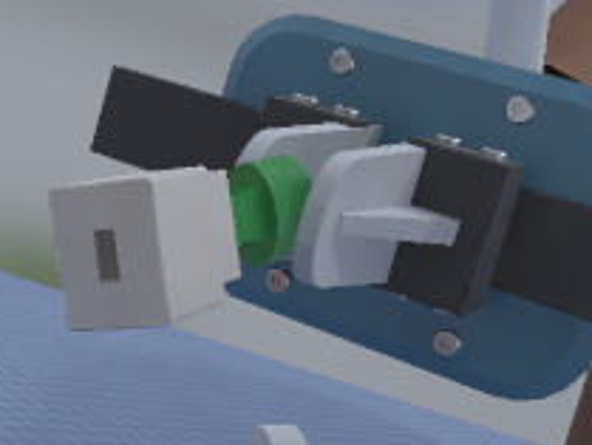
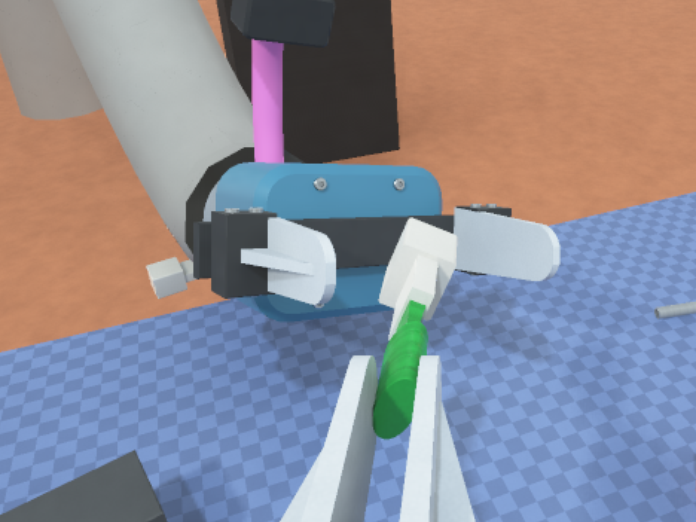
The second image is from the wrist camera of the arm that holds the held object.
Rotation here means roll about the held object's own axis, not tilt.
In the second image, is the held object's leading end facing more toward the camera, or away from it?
Away

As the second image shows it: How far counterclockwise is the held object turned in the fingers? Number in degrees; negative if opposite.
-23.6

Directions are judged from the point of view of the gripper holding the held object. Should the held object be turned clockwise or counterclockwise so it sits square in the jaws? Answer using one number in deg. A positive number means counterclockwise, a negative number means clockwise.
23.6
